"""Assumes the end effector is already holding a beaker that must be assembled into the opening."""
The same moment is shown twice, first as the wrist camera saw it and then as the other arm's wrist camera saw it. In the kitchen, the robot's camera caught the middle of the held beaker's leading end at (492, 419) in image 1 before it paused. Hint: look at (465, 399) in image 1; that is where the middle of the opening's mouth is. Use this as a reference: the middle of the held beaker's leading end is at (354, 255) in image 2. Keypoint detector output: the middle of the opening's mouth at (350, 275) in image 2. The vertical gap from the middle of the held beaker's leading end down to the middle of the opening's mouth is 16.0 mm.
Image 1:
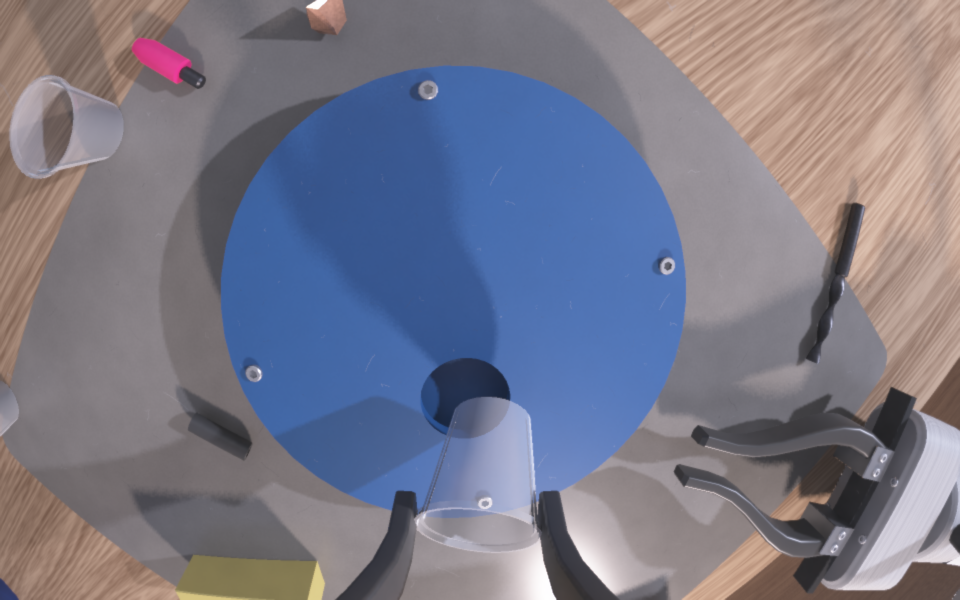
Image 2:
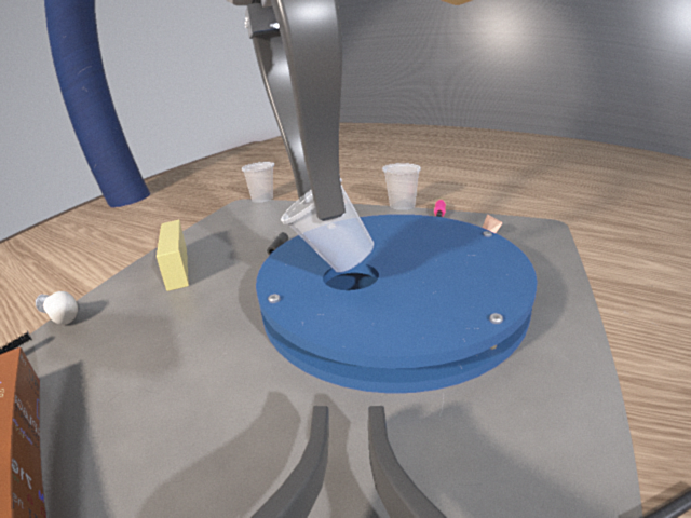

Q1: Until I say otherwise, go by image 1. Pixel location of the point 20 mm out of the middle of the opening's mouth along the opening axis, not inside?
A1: (469, 427)

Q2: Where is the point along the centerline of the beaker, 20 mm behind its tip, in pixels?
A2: (485, 473)

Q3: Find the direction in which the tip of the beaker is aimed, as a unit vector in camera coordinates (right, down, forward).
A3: [0.12, -0.68, 0.72]

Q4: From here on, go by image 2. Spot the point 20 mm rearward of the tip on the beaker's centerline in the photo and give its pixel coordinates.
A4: (332, 227)

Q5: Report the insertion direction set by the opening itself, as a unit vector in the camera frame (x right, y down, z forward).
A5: [0.07, 0.90, 0.44]

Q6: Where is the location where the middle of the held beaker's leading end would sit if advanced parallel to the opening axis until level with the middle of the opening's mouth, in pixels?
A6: (355, 281)

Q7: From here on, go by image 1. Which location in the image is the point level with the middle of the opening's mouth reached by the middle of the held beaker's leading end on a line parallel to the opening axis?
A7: (486, 398)

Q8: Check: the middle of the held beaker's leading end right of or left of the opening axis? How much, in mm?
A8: 7.5 mm right

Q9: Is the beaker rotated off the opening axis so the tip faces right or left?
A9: right

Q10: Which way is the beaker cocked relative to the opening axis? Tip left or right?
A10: right

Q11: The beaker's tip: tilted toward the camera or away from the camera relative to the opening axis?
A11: toward

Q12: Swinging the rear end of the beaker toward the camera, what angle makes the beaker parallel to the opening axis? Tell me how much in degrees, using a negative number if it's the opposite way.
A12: 27

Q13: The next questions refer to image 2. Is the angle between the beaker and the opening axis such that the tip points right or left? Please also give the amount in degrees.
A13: 31° right

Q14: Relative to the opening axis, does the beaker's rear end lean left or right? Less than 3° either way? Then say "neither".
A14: left

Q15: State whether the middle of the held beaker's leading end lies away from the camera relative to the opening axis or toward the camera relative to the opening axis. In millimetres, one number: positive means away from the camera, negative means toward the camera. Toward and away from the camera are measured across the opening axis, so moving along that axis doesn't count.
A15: -7.1

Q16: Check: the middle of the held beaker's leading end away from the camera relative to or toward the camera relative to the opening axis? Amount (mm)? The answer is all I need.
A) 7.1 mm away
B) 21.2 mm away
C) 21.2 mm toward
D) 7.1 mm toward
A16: D
